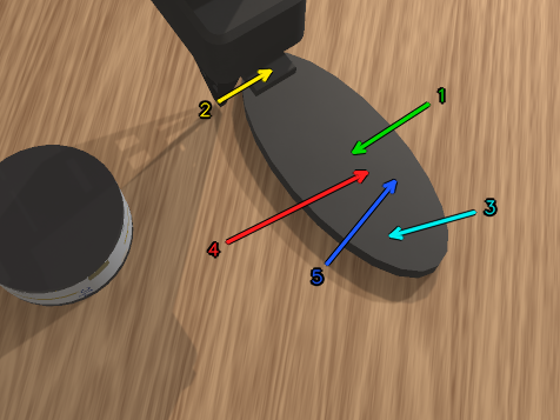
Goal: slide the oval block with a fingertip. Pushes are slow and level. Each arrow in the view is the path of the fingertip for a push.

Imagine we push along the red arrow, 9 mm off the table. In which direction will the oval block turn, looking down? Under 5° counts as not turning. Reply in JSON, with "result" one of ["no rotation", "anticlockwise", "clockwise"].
{"result": "anticlockwise"}

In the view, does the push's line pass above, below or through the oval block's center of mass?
Below it

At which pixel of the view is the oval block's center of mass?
[340, 159]

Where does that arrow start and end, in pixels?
From [227, 242] to [365, 172]
